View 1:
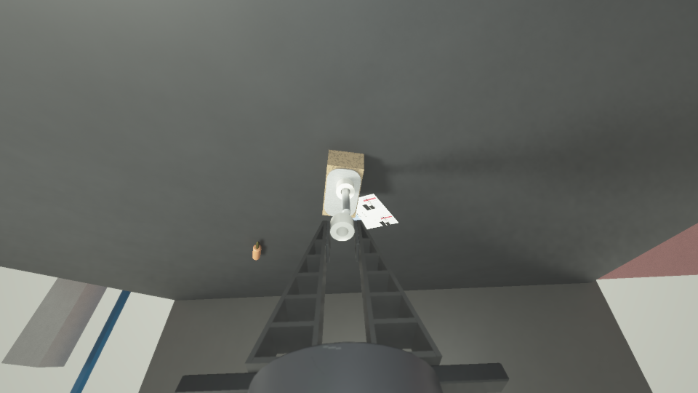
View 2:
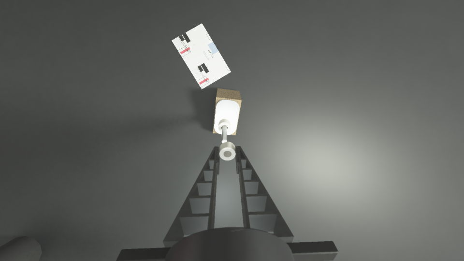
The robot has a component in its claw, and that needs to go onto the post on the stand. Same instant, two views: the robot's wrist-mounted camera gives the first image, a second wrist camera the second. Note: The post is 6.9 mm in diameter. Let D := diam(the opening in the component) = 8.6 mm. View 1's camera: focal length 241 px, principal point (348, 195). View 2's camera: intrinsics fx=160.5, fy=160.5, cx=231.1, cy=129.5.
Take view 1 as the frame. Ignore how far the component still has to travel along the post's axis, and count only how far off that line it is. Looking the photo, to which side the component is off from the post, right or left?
Left

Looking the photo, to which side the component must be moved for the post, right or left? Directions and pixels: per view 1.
Right

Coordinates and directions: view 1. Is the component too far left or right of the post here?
left
